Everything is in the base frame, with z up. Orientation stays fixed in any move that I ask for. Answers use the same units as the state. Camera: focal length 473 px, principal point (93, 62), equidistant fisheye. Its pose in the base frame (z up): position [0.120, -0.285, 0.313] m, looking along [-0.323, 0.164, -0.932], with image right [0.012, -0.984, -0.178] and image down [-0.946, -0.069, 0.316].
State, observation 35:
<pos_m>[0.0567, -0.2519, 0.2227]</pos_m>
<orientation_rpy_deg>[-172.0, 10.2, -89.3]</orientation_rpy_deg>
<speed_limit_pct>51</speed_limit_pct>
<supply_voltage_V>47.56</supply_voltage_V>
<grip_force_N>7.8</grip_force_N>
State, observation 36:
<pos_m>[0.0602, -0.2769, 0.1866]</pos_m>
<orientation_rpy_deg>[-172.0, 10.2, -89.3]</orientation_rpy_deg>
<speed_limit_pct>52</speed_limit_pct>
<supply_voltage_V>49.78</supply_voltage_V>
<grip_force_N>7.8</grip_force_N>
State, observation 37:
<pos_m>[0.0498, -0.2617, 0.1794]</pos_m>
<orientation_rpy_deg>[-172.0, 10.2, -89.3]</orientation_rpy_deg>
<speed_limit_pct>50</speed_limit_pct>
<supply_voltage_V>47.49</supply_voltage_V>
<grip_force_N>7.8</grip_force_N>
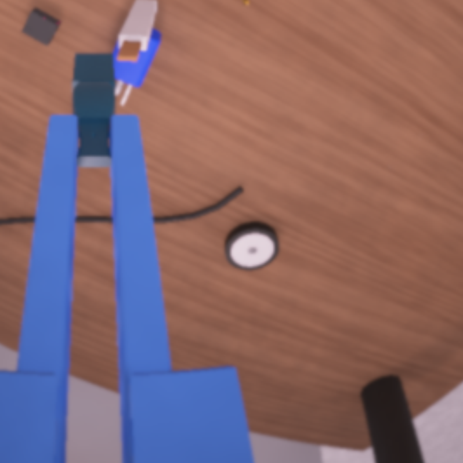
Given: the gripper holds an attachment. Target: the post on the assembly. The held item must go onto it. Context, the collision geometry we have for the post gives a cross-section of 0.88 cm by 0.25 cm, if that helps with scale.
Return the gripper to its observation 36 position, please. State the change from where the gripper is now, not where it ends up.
[0.0104, -0.0152, 0.0072]
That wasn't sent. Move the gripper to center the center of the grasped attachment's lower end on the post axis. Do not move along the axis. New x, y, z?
[0.0489, -0.2741, 0.1794]
